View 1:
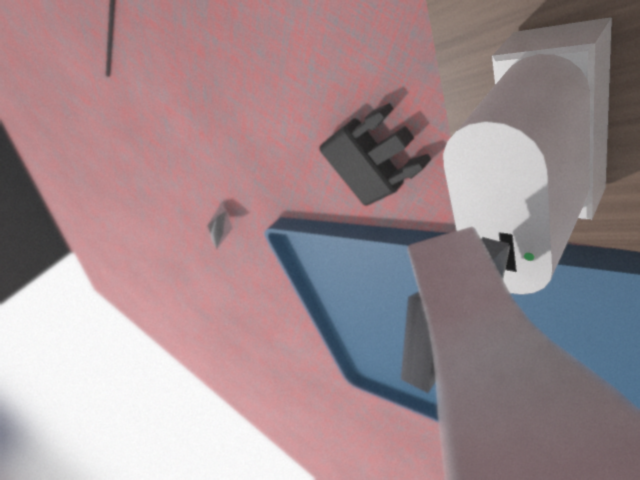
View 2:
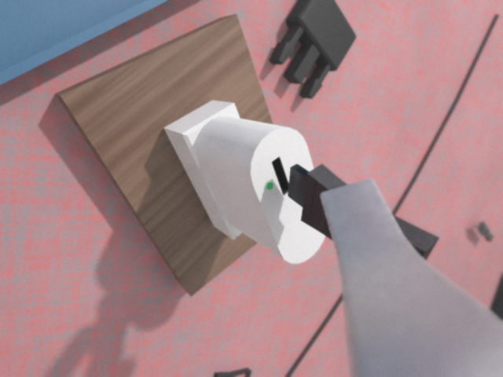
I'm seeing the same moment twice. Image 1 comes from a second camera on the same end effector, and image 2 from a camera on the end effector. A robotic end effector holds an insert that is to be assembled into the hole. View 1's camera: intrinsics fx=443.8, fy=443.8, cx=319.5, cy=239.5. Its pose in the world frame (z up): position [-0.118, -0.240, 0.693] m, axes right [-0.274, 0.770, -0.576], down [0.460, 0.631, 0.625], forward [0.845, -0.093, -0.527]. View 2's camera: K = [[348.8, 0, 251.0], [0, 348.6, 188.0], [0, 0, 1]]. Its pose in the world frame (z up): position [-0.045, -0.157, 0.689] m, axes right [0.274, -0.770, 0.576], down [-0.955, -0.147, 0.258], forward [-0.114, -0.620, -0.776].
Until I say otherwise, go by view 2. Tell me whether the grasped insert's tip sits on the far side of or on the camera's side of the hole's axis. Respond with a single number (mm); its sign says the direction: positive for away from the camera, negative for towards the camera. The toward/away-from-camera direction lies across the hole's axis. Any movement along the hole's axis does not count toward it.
0.0
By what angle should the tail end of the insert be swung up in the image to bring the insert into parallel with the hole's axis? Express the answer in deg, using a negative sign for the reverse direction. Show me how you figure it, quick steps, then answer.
Tip at (291, 180)
10 mm back along its center line: (322, 202)
If it were straight, that would be at (321, 190)
The difference has a component of 10.4 px down in the image
At about 4.44 px/mm, that's 10.4 / 4.44 = 2.3 mm
Its tail end leans asin(2.3 / 10) = 13° that way, so its tip points up in the image
Answer: 13
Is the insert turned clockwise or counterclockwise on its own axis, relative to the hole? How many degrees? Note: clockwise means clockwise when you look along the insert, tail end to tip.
Clockwise, 8°
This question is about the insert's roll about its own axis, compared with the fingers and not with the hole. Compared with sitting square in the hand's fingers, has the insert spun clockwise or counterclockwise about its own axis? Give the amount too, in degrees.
Clockwise, 11°
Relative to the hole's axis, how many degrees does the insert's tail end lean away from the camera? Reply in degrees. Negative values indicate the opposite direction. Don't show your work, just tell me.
15
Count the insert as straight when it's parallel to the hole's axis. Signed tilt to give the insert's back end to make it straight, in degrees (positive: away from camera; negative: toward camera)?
-15°
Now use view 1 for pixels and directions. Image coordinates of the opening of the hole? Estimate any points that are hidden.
(507, 252)
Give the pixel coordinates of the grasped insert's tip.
(501, 264)
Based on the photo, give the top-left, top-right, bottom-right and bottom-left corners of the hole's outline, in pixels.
(499, 233), (511, 234), (515, 271), (504, 269)
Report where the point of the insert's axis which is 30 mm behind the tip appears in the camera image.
(430, 334)
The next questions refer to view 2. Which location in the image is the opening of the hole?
(281, 176)
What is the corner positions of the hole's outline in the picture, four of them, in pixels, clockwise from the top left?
(272, 162), (279, 157), (290, 189), (283, 194)
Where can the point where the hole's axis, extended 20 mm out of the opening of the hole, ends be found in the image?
(343, 198)
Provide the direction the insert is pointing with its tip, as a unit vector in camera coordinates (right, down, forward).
[-0.65, -0.52, 0.56]
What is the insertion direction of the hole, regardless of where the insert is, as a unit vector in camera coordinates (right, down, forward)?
[-0.58, -0.26, 0.78]
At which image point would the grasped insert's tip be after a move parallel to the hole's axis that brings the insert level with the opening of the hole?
(281, 176)
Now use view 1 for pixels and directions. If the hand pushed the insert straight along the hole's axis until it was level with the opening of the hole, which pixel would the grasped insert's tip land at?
(507, 252)
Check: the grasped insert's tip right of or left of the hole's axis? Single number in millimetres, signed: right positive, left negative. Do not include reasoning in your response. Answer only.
0.0
